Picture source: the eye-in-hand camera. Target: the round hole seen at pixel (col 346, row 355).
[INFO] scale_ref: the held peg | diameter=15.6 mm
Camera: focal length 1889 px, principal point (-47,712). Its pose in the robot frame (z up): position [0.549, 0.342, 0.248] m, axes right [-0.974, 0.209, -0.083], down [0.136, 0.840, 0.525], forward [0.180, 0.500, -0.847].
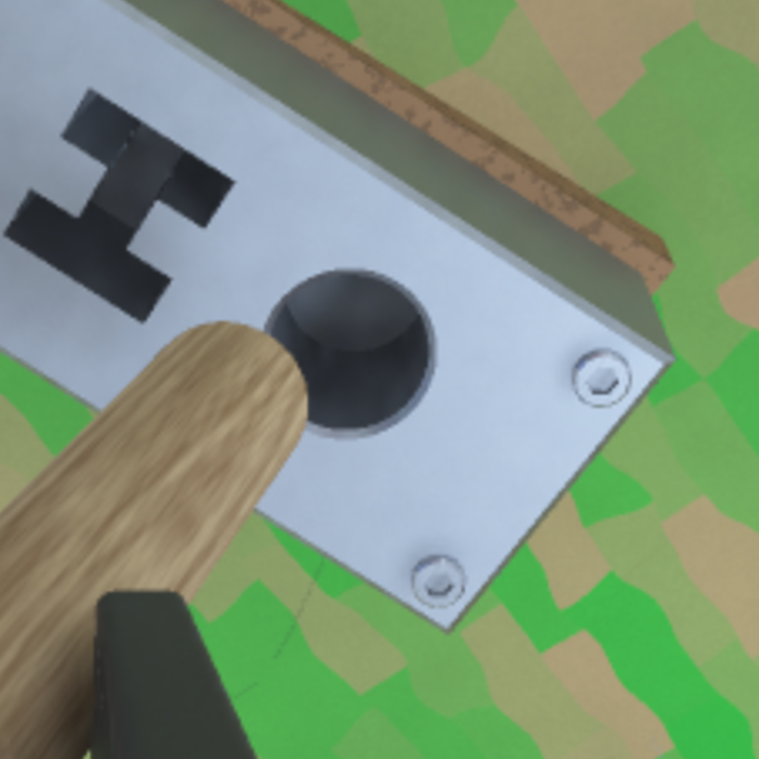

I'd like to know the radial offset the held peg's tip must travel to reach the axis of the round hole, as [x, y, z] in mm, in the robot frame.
[-9.2, 6.9, 1.8]
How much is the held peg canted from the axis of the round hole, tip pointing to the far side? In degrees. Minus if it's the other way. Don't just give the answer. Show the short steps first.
Tip at (225,403)
50 mm back along its center line: (53,611)
If it were straight, that would be at (162,620)
The difference has a component of 16.2 px to the far side
At about 12.64 px/mm, that's 16.2 / 12.64 = 1.3 mm
Its back end leans asin(1.3 / 50) = 1° that way, so its tip points to the near side
Final answer: -1
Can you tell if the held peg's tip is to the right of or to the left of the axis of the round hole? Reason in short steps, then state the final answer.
Tip at (225,403), round hole at (346,355)
Gap along the axis ≈ 34.6 mm
Pushed straight in, it lands at (254,305)
Its miss has a component of 100.6 px left
Scale that way ≈ 9.18 px/mm
Offset = 100.6 / 9.18 = 11.0 mm
Final answer: left
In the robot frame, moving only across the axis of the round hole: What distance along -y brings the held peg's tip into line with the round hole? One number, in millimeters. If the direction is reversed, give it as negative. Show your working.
Move right ≈ 11.0 mm, along [-0.94, 0.30, 0.14]
Move to the far side ≈ 3.8 mm, along [0.31, 0.95, 0.06]
y: 11.0 × 0.3 + 3.8 × 0.95 = 6.9 mm
Final answer: -6.9
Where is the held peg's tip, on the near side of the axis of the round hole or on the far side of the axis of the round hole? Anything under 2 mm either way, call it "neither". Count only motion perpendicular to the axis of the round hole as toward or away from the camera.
near side
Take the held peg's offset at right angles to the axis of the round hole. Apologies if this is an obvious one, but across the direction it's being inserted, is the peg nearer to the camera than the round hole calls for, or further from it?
nearer
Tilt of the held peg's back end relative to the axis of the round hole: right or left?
left
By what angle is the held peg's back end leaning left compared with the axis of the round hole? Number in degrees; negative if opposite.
9
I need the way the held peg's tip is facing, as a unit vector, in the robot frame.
[-0.27, 0.12, -0.96]
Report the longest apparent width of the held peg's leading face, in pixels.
165
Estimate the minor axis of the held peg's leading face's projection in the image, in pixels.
155
